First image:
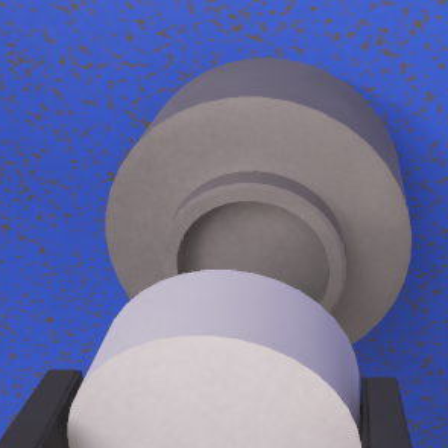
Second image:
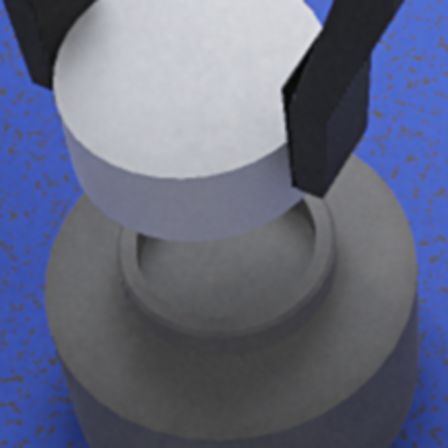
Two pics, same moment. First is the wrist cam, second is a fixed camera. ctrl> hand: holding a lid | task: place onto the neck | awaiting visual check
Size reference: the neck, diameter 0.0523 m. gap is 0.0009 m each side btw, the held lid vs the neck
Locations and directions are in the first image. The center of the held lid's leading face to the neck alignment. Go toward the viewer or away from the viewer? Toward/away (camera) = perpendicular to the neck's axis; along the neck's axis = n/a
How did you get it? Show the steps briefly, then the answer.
The first image: leading end at (230, 379), neck at (253, 270)
The second image: leading end at (202, 131), neck at (225, 239)
Let g be the gap along the axis, d the offset away from the first image's camera, and s the offset to the right in the first image
s ≈ 0.3 mm
In the first image it looks 24.7 mm out along the axis: 0.53 g + 0.85 d = 24.7
In the second image it looks 23.7 mm out along the axis: 0.57 g - 0.52 d - 0.64 s = 23.7
Solving: g = 43.6 mm, d = 1.9 mm
So: toward
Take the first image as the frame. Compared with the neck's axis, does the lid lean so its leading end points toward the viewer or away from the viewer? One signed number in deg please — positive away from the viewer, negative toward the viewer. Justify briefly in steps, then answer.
If it were straight, the lid would be seen about 41° from end-on
It's seen about 41° from end-on
Its back end leans 41 - 41 = 0°
So: 0
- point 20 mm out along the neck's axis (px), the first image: (244, 311)
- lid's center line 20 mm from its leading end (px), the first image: (216, 444)
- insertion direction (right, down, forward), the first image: [0.04, -0.51, 0.86]
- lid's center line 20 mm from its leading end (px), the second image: (192, 73)
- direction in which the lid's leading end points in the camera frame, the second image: [0.04, 0.67, 0.74]
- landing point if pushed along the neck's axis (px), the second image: (221, 245)
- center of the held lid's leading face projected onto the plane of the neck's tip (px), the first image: (253, 276)
